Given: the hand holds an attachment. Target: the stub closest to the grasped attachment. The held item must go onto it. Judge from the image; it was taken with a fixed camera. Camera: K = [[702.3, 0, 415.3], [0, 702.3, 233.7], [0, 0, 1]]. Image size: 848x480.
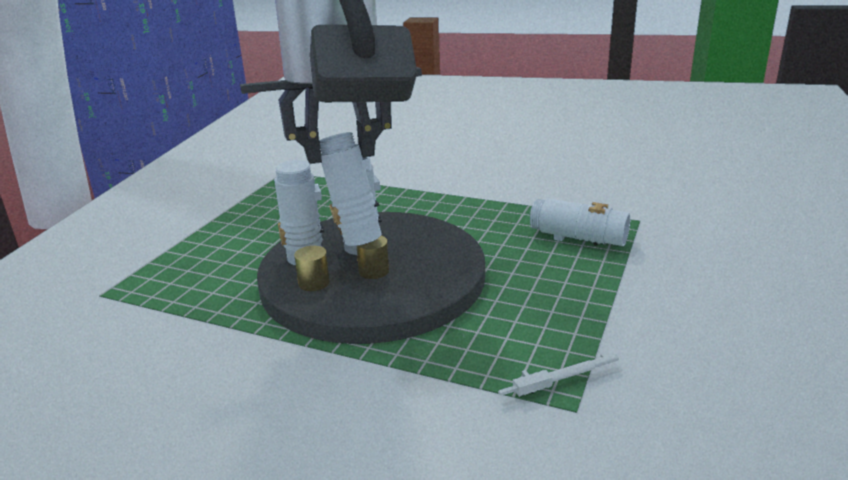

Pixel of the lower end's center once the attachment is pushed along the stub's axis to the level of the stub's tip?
(363, 243)
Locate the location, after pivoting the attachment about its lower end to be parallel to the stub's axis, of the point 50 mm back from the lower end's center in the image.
(358, 180)
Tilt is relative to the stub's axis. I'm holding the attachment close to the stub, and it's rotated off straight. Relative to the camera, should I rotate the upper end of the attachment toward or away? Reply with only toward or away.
toward
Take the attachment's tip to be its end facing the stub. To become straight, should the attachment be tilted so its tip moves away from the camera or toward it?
It should be tilted so its tip moves away from the camera.
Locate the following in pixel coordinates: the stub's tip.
(371, 241)
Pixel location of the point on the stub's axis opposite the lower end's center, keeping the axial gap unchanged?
(371, 237)
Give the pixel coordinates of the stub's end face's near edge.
(372, 249)
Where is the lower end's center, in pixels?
(363, 238)
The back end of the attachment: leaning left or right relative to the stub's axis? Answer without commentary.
left
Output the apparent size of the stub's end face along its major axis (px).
31 px
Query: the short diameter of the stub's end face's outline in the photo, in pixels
14 px
